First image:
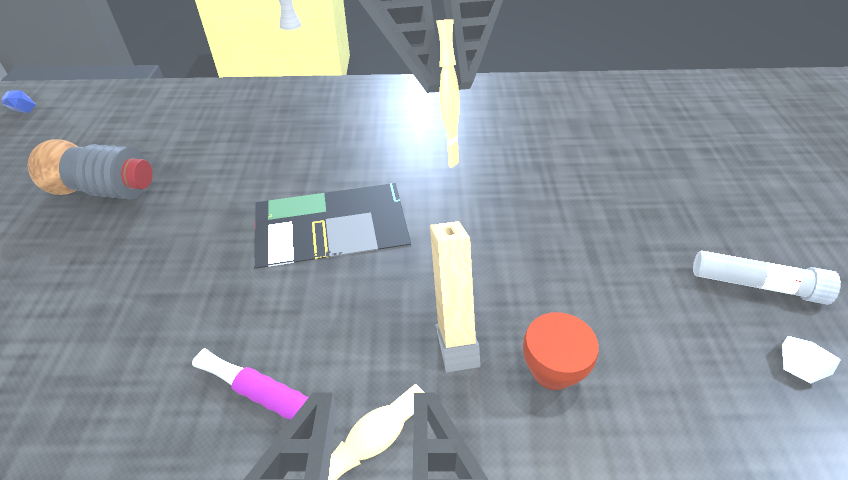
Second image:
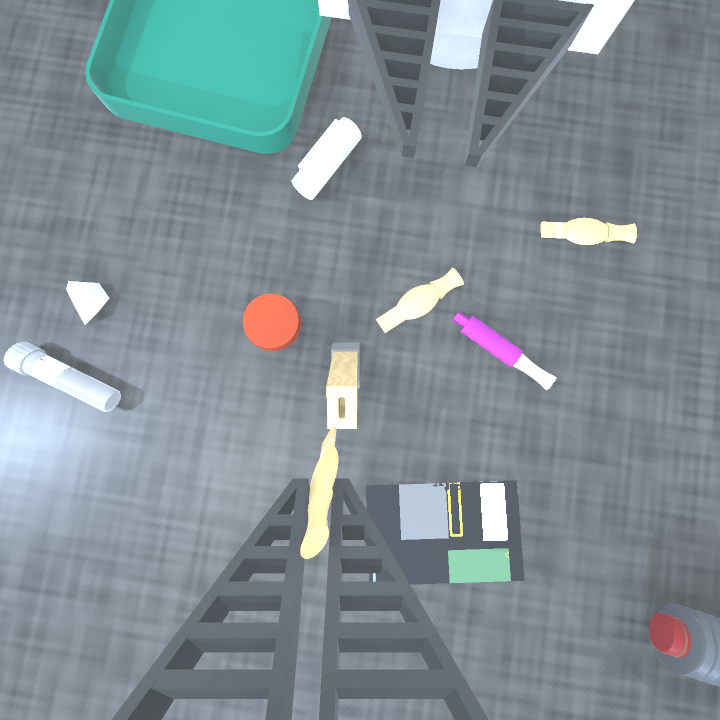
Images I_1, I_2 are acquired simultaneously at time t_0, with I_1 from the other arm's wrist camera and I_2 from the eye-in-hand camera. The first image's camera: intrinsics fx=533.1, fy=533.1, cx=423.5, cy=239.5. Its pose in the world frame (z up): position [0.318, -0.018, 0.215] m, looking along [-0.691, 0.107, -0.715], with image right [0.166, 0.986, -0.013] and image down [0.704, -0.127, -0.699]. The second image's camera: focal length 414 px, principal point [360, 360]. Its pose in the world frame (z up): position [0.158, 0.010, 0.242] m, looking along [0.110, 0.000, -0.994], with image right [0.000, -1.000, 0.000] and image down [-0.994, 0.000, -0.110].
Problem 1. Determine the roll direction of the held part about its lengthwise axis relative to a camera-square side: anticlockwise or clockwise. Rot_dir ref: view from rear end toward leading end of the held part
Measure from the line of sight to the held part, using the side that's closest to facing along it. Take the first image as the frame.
clockwise

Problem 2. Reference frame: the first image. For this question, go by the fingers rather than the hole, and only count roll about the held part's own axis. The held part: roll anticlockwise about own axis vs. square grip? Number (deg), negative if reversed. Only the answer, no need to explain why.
-28

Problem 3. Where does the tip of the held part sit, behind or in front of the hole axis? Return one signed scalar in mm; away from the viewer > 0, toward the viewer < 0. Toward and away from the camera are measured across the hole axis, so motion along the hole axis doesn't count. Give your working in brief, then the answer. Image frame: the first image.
The first image: leading end at [454, 164], hole at [449, 230]
The second image: leading end at [329, 435], hole at [341, 408]
Let g be the gap along the axis, d the offset away from the first image's camera, and s the offset to the right in the first image
s ≈ 4.0 mm
In the first image it looks 26.8 mm out along the axis: 0.94 g + 0.34 d = 26.8
In the second image it looks 10.9 mm out along the axis: 0.44 g + 0.9 d - 0.07 s = 10.9
Solving: g = 29.2 mm, d = -1.8 mm
=> -1.8

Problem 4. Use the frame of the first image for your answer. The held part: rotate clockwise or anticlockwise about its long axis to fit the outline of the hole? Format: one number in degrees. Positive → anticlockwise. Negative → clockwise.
28

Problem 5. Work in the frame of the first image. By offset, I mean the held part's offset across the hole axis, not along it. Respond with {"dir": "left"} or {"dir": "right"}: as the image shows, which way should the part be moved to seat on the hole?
{"dir": "left"}

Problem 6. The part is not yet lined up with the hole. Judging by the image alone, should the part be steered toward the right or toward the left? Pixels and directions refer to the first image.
Toward the left

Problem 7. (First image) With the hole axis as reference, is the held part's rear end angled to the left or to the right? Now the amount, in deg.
0°
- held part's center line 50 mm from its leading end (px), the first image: [445, 35]
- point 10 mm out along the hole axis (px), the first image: [447, 208]
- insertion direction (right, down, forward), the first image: [0.08, 0.93, 0.35]
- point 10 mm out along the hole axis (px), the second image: [341, 418]
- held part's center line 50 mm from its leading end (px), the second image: [316, 527]
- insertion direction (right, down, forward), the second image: [0.00, -0.33, 0.94]
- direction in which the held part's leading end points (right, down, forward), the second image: [0.00, -0.33, 0.94]
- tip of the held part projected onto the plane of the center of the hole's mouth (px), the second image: [333, 403]
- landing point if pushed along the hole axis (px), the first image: [458, 231]

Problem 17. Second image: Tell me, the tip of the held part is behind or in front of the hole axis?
in front

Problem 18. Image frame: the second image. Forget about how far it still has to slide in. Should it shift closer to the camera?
No
